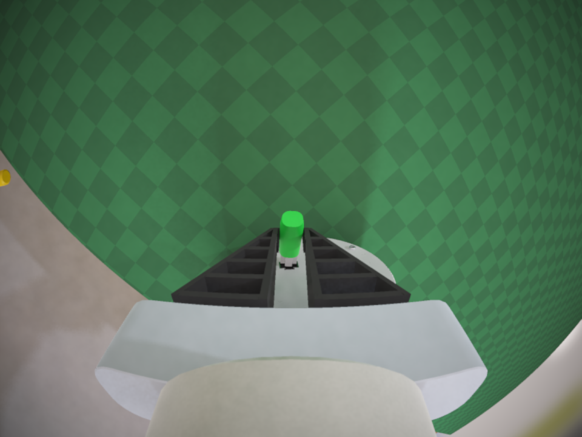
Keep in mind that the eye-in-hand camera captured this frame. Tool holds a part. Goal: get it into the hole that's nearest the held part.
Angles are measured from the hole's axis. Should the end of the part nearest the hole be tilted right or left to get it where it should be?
right
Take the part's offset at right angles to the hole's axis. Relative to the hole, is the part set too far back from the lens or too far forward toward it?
Too far back from the lens, 2.1 mm.
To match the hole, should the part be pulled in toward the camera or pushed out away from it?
Pulled in
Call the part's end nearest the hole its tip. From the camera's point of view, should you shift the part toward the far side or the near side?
The near side
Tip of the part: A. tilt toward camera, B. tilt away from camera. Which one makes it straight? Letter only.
A
